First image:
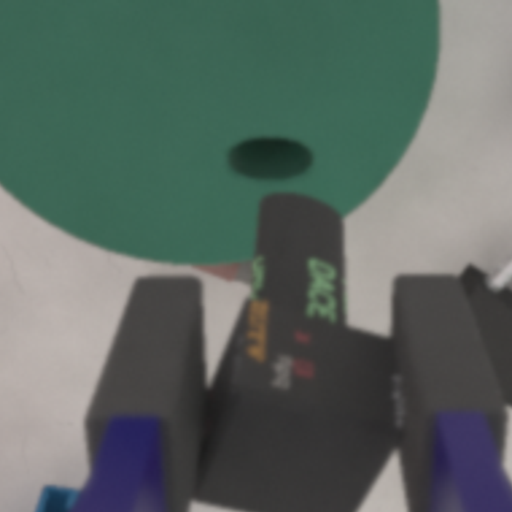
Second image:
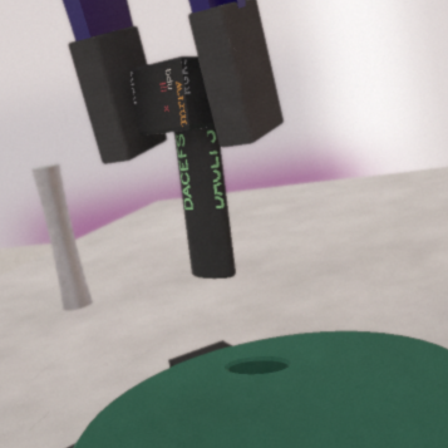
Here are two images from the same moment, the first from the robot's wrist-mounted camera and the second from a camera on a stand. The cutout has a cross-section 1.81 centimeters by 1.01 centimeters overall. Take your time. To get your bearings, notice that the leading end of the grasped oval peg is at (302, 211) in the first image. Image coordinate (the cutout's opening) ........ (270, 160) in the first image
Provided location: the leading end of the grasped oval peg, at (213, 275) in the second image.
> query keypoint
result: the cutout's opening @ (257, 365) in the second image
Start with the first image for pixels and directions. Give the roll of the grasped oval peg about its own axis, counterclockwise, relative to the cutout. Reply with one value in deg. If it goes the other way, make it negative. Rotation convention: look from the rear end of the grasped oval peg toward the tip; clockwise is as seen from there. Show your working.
Across its tip, its midline runs from (264, 200) to (339, 223)
Matched to the cutout, that would run from (262, 211) to (342, 212)
So it's rolled about 20° clockwise
Answer: -20
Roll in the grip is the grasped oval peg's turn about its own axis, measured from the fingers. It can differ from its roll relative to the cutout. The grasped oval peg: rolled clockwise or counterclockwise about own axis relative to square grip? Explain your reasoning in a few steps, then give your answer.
Across its tip, its midline runs from (264, 200) to (339, 223)
Square in the fingers, that would run from (262, 211) to (342, 212)
So it's rolled about 20° clockwise
Answer: clockwise
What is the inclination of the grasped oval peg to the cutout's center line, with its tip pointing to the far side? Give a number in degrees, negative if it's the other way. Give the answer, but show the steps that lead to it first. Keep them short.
Tip at (302, 211)
50 mm back along its center line: (295, 423)
If it were straight, that would be at (304, 394)
The difference has a component of 29.9 px to the far side
At about 5.84 px/mm, that's 29.9 / 5.84 = 5.1 mm
Its rear end leans asin(5.1 / 50) = 6° that way, so its tip points to the near side
Answer: -6
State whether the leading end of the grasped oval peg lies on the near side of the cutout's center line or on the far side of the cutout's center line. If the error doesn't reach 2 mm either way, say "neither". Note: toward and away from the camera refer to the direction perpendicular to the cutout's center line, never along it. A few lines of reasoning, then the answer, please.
The first image: tip at (302, 211), cutout at (270, 160)
The second image: tip at (213, 275), cutout at (257, 365)
Let g be the gap along the axis, d the offset away from the first image's camera, and s the offset to the right in the first image
s ≈ 6.4 mm
In the first image it looks 8.8 mm out along the axis: 0.43 g + 0.9 d - 0.04 s = 8.8
In the second image it looks 25.5 mm out along the axis: 0.93 g + 0.32 d + 0.19 s = 25.5
Solving: g = 27.1 mm, d = -2.9 mm
Answer: near side
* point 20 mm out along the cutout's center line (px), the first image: (267, 206)
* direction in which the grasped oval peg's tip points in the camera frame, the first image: [-0.01, -0.56, 0.83]
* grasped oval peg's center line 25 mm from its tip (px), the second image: (202, 184)
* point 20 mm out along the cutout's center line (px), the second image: (244, 296)
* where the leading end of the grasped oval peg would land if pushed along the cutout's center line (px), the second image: (232, 368)
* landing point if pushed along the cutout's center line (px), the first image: (301, 148)
